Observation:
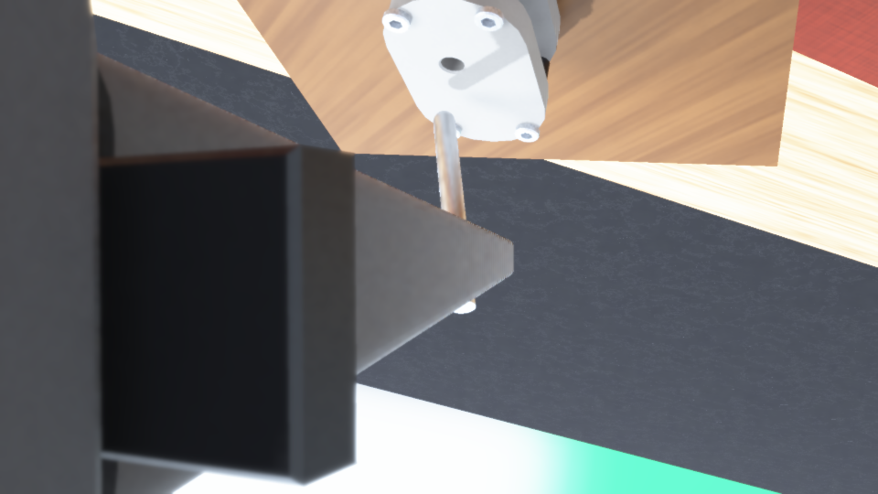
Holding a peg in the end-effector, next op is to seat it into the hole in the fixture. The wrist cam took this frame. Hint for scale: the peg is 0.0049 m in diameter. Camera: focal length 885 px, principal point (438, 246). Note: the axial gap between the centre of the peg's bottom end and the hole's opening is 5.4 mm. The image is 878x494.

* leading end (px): (443, 113)
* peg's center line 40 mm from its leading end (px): (459, 270)
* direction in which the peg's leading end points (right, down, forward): [-0.08, -0.86, 0.51]
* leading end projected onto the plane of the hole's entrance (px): (447, 92)
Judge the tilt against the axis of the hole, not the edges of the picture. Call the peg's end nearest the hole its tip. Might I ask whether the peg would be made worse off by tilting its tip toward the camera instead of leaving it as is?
No
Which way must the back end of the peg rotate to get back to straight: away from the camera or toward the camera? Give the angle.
Away from the camera, 10°
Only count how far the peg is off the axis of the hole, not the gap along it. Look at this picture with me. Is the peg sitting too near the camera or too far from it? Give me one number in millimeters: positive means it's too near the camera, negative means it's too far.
-10.7 mm
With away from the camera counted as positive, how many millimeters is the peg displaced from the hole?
10.7 mm
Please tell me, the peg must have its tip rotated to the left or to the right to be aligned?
To the right.
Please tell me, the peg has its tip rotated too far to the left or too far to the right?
Too far to the left.
